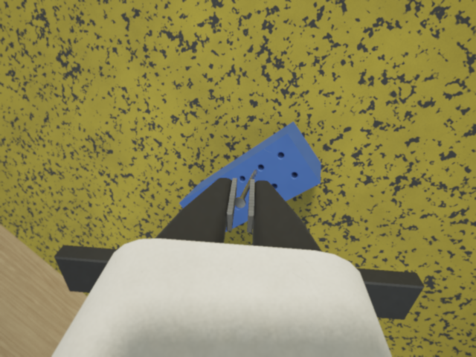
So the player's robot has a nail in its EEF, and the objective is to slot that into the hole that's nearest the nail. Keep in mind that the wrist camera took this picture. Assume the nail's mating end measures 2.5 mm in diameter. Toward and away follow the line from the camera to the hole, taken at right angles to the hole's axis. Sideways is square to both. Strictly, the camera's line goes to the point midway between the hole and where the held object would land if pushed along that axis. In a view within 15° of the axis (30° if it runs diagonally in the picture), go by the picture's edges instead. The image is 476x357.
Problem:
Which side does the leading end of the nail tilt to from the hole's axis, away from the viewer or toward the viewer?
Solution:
Toward

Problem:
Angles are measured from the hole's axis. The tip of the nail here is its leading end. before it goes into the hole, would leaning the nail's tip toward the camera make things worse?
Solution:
yes

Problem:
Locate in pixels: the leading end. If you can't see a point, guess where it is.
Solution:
(256, 169)

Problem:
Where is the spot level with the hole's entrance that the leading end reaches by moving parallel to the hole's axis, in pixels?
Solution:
(261, 162)

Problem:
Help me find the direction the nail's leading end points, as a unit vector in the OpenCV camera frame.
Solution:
[0.27, -0.45, 0.85]

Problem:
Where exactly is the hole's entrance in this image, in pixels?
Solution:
(260, 167)

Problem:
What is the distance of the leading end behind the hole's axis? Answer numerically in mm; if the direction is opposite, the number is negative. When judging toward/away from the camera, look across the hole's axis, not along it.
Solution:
-3

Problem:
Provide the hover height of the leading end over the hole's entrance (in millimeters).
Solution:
13 mm

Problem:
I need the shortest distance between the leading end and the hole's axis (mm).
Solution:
4 mm
